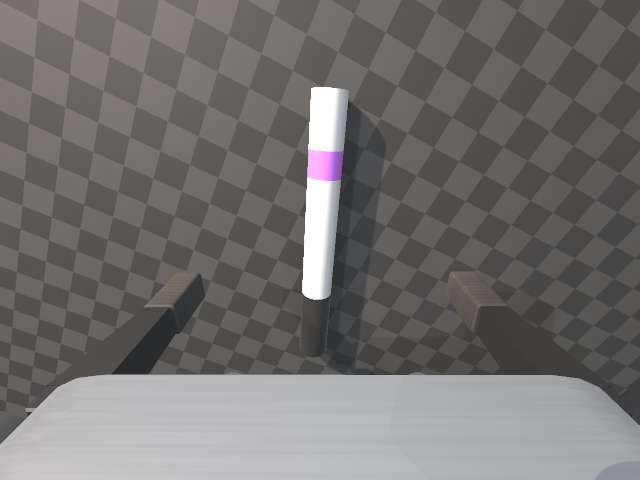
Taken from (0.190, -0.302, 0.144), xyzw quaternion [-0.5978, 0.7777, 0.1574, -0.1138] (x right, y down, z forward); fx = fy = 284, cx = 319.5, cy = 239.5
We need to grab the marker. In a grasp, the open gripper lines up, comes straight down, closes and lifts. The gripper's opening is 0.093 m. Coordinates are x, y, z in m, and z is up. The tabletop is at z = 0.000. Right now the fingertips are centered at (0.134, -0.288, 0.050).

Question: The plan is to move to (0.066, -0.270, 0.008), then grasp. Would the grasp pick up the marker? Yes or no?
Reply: Yes

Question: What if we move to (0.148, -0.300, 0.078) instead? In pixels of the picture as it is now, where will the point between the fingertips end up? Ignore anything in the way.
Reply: (353, 287)

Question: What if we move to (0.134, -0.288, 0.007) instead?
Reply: (324, 241)

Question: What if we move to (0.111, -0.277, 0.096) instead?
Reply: (305, 459)

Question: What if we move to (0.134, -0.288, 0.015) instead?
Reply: (324, 247)
